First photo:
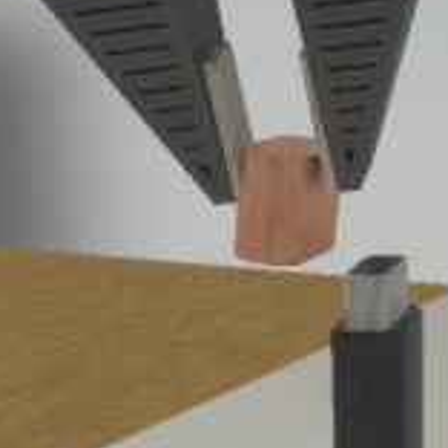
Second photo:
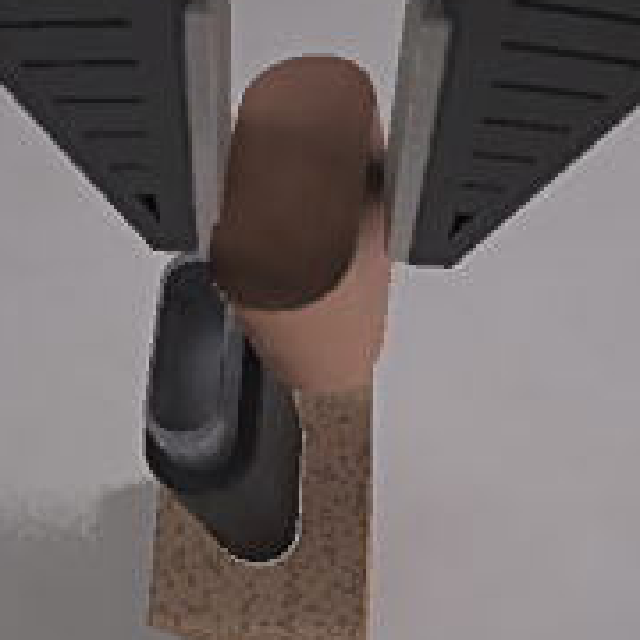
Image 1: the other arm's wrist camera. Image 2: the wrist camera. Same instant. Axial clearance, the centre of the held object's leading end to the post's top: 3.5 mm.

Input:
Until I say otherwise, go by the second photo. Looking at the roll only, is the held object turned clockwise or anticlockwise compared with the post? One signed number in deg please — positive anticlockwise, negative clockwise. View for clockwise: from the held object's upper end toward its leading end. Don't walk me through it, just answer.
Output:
-5

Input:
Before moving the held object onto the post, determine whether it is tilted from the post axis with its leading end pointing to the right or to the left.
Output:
right

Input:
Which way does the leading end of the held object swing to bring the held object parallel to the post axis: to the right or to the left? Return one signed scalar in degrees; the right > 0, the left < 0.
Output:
-7

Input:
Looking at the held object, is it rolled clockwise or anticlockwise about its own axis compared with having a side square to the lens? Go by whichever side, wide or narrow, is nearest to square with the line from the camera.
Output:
clockwise

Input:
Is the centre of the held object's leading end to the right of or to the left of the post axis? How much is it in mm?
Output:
right, 18 mm

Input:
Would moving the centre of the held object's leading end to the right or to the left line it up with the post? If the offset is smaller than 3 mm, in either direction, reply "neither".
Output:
left

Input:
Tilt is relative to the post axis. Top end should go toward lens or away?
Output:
toward

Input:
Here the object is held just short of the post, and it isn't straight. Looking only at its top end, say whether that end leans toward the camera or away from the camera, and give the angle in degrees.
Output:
Away from the camera, 2°

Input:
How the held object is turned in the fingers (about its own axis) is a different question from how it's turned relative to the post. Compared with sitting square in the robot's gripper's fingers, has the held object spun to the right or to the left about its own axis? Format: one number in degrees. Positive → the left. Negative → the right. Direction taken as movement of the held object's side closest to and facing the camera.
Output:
5

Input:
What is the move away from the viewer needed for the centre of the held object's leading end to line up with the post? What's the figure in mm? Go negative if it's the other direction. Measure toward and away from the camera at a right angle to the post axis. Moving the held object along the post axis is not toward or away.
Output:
-2

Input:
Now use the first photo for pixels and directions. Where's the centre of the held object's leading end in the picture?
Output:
[285, 251]

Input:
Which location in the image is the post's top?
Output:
[376, 265]

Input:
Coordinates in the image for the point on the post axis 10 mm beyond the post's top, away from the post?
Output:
[376, 212]

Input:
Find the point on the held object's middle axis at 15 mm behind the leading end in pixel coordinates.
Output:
[292, 171]

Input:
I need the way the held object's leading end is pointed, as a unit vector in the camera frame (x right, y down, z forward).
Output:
[-0.11, 0.93, 0.34]

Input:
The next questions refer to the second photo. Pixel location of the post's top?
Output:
[189, 342]

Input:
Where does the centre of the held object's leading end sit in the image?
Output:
[331, 272]

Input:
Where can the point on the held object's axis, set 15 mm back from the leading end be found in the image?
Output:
[304, 198]

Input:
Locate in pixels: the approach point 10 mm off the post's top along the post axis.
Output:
[169, 303]

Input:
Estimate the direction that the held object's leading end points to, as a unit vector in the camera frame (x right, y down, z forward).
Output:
[0.20, 0.34, 0.92]

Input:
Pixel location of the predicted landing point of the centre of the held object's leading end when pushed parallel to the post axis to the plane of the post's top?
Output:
[333, 286]

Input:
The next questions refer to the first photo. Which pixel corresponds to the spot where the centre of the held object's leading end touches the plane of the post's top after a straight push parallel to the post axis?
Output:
[286, 269]
